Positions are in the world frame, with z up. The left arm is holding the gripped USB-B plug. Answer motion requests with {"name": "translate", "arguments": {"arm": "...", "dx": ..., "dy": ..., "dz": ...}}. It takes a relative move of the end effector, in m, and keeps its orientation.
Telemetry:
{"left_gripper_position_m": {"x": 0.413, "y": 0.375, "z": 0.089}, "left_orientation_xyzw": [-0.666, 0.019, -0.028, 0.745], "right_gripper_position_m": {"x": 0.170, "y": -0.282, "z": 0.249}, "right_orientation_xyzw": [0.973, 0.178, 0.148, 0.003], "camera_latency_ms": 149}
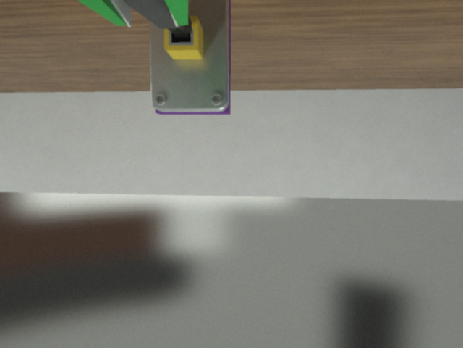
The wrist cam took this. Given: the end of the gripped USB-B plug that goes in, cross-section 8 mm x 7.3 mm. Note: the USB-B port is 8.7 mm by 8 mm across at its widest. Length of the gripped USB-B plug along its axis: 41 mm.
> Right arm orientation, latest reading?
[0.973, 0.178, 0.148, 0.003]
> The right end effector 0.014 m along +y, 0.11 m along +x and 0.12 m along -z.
{"name": "translate", "arguments": {"arm": "right", "dx": 0.110, "dy": 0.014, "dz": -0.120}}
